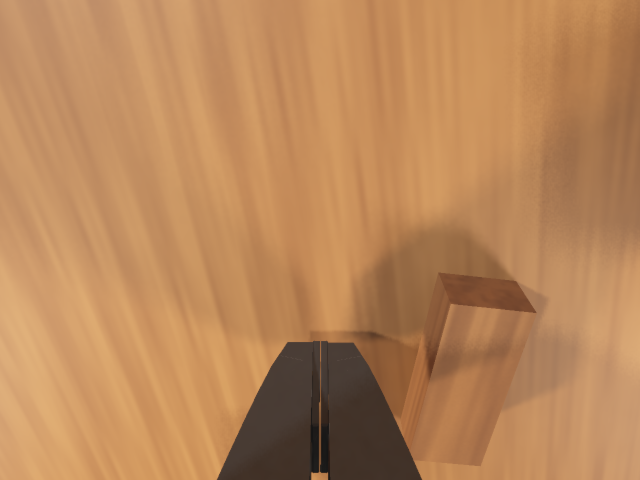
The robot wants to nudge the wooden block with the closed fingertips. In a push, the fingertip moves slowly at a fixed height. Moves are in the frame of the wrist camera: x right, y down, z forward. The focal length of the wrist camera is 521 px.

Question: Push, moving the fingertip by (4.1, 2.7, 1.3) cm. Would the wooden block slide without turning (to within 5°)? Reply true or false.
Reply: false

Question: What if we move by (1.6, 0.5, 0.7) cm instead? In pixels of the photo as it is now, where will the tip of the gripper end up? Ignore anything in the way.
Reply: (379, 374)
